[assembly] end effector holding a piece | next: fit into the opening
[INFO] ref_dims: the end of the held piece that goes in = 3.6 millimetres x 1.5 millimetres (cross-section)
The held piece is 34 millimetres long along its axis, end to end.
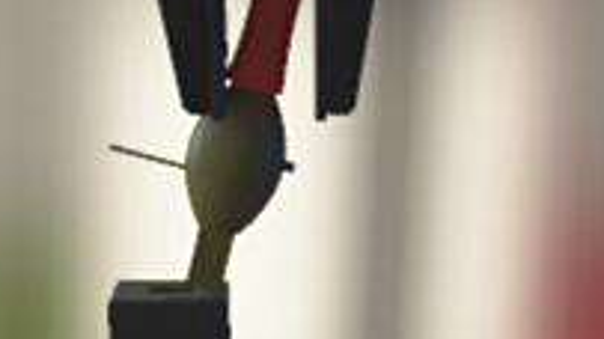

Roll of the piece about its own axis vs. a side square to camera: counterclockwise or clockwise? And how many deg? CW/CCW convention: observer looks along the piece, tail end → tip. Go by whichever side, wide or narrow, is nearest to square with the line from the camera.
Unclear from this view: somewhere between 19.0° clockwise and 19.0° counterclockwise. A closer look or another angle would help.

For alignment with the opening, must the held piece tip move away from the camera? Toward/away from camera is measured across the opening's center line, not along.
Yes

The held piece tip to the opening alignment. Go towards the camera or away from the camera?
Away

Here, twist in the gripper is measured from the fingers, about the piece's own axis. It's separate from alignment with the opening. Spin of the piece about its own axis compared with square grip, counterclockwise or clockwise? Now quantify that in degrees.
Hard to tell from this view: probably between 10.0° clockwise and 27.0° counterclockwise. I'd look again from closer, or from another side.

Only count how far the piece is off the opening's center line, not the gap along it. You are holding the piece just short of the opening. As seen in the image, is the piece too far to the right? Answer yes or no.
Yes

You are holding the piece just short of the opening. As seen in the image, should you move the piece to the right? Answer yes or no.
No

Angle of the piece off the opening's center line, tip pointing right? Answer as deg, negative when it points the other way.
-15.2

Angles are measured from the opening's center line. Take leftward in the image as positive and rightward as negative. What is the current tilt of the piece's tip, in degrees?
15.2°

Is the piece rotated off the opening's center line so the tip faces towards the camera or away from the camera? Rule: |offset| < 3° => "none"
none

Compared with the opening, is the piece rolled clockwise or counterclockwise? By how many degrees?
Hard to tell from this view: somewhere between 31.0° clockwise and 6.0° counterclockwise. A closer look or another angle would help.

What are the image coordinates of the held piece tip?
[202, 288]

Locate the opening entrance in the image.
[170, 289]

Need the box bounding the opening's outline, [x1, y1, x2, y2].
[148, 286, 191, 291]

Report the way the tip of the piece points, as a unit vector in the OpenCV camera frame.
[-0.26, 0.91, 0.32]

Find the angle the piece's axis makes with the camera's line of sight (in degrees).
78.0

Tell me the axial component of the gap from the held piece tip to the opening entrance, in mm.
1

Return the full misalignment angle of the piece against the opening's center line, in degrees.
15.2
